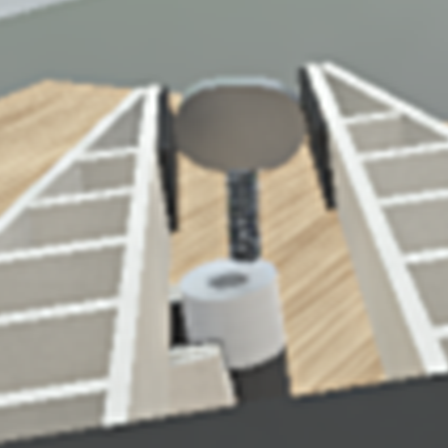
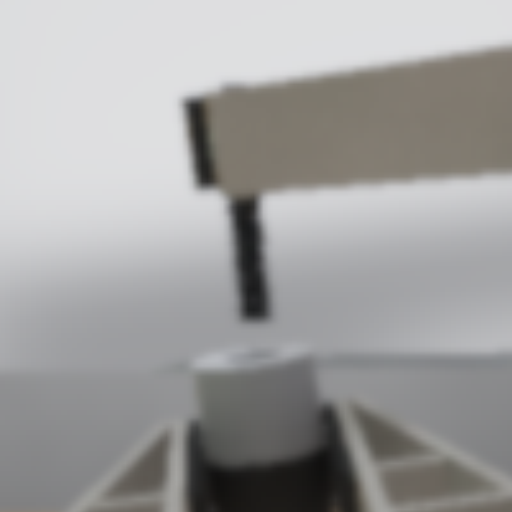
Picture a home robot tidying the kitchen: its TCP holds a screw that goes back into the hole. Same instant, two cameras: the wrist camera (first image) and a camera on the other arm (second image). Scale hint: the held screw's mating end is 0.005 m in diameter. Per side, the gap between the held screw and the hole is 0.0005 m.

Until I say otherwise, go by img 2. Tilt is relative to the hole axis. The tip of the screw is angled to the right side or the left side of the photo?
It is angled to the left side.
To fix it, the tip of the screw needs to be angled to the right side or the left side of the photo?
It needs to be angled to the right side.
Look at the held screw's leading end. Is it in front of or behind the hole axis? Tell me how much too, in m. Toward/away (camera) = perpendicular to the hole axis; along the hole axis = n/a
behind, 0.0031 m
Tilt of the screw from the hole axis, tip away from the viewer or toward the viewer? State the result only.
toward
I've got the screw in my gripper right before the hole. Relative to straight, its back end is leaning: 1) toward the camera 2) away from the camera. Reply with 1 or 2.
2
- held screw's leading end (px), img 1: (245, 257)
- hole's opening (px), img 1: (228, 278)
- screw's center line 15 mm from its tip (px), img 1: (241, 162)
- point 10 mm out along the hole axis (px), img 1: (218, 215)
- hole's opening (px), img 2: (252, 356)
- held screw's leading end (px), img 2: (256, 321)
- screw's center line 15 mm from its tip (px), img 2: (243, 191)
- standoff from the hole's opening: 0.0035 m
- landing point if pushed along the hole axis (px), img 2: (260, 351)
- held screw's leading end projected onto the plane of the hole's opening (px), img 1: (248, 279)
